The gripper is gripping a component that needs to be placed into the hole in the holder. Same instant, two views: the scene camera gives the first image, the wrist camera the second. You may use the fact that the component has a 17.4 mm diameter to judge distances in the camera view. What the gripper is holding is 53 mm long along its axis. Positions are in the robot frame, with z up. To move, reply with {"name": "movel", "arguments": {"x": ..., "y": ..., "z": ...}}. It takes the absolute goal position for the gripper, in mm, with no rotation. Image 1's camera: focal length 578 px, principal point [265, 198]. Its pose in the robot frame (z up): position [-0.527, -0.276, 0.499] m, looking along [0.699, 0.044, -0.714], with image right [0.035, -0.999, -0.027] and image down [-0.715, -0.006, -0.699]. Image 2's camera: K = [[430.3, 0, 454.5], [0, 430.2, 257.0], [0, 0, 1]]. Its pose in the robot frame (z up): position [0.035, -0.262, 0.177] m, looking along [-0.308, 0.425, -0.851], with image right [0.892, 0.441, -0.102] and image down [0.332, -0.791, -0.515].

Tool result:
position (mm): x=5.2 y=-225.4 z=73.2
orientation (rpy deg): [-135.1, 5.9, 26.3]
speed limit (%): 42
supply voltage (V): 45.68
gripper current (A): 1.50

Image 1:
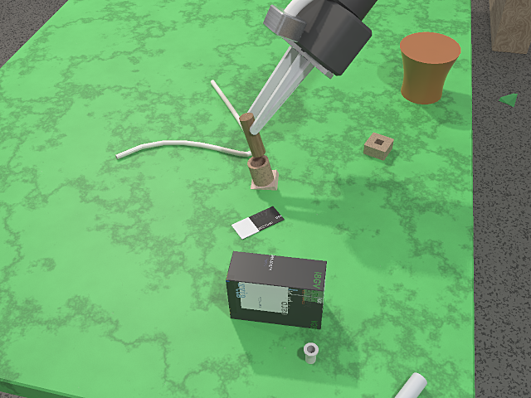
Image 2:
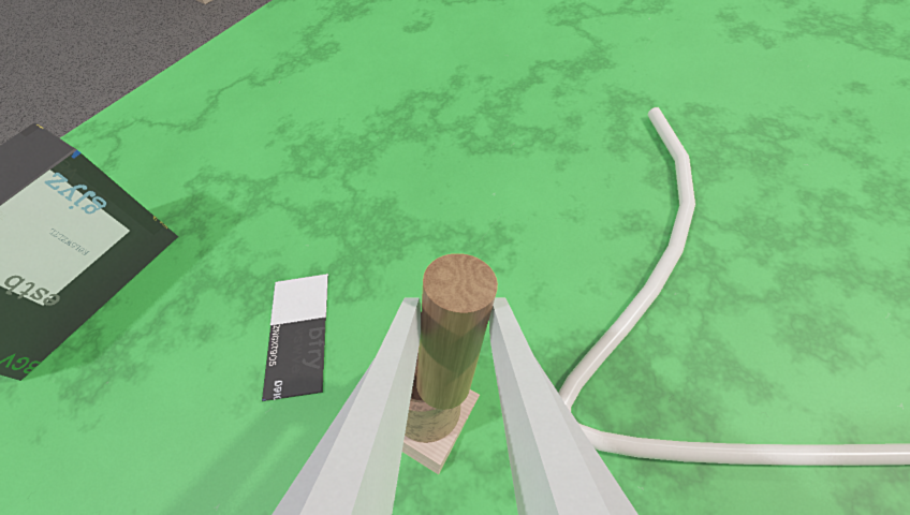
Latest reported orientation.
[-135.1, 5.9, 26.3]
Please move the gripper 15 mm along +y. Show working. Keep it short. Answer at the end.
Now at x=5.2 y=-225.4 z=73.2
Move by x=0.0 y=15.0 z=0.0
x: 5.2 + 0.0 = 5.2
y: -225.4 + 15.0 = -210.4
z: 73.2 + 0.0 = 73.2
Answer: {"name": "movel", "arguments": {"x": 5.2, "y": -210.4, "z": 73.2}}
